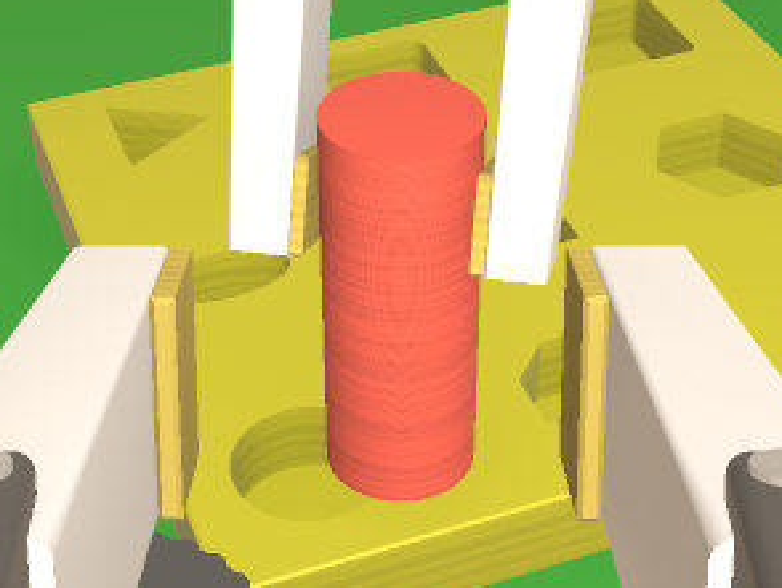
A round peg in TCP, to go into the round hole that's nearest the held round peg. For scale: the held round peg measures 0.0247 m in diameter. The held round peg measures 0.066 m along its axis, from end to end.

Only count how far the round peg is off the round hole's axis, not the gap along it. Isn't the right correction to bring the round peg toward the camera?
Yes
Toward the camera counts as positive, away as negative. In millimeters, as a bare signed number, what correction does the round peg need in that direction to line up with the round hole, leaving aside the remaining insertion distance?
1.6
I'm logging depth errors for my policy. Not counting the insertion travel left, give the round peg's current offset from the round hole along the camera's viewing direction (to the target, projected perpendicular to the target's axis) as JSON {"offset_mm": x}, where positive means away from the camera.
{"offset_mm": 1.6}
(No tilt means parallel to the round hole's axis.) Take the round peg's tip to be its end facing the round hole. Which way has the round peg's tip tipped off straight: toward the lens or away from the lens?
Toward the lens, by 2.5°.
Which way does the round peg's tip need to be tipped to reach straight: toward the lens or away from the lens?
Away from the lens, by 2.5°.
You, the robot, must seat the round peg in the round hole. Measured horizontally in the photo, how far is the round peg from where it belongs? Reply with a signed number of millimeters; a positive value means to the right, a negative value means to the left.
+15.2 mm
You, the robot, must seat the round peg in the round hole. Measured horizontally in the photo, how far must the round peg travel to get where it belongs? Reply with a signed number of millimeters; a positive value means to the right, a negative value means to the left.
-15.2 mm
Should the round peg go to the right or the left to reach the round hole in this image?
The left
